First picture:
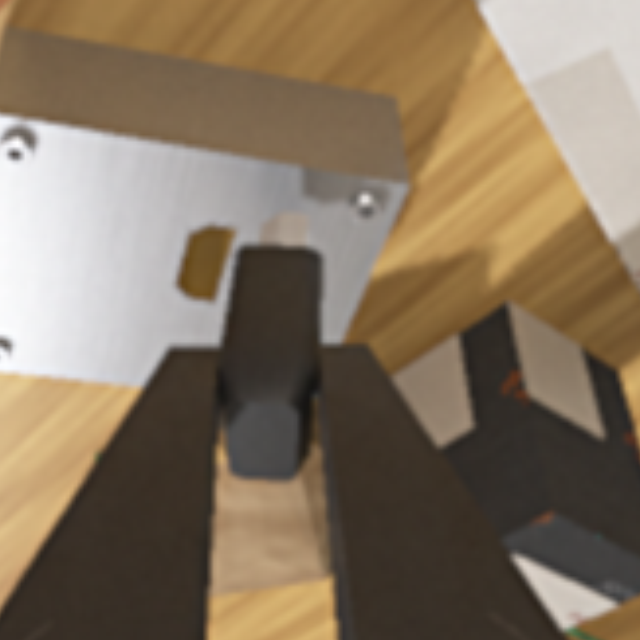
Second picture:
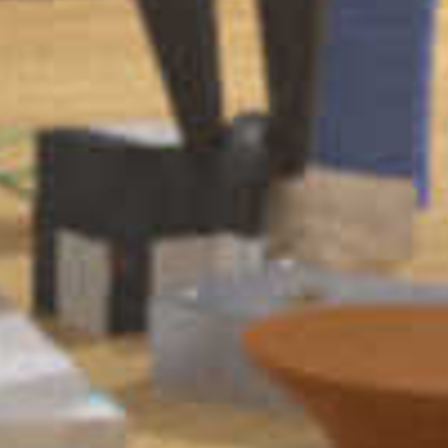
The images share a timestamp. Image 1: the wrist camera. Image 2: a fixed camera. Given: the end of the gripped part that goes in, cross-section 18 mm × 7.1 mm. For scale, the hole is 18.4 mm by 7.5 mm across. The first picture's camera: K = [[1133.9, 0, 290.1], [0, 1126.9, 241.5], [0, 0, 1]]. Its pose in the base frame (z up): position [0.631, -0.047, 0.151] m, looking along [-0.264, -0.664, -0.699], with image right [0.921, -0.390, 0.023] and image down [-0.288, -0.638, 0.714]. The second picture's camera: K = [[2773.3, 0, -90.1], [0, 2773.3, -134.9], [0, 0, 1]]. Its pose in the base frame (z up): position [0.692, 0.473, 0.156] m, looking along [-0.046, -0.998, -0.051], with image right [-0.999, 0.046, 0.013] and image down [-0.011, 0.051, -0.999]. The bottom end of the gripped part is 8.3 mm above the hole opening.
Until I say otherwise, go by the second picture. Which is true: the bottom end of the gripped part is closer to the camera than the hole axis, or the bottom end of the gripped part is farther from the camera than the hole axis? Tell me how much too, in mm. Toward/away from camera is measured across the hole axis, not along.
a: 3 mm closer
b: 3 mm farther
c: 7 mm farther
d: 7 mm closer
d

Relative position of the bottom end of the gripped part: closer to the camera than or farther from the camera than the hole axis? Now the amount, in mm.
7 mm closer

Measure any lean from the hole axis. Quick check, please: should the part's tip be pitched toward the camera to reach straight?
Yes

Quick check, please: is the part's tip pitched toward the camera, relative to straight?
No

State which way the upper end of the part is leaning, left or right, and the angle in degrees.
Right, 6 degrees

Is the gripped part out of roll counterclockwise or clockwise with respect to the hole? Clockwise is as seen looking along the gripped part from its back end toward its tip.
counterclockwise
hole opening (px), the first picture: (203, 263)
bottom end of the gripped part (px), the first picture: (285, 254)
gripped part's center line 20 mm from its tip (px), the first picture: (273, 353)
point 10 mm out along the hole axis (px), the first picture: (201, 308)
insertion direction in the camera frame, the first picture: [-0.02, -0.71, 0.70]
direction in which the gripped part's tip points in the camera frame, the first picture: [0.08, -0.69, 0.72]
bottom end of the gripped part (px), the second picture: (239, 267)
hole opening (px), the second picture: (305, 298)
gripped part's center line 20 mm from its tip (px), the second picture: (249, 183)
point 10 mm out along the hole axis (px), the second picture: (306, 256)
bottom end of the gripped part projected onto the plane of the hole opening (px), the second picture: (239, 302)
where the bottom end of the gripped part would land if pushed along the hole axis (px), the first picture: (283, 216)

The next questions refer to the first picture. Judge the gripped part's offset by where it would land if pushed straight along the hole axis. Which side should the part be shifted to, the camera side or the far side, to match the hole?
The far side, 11 mm.

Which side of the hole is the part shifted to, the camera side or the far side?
The camera side, 11 mm.
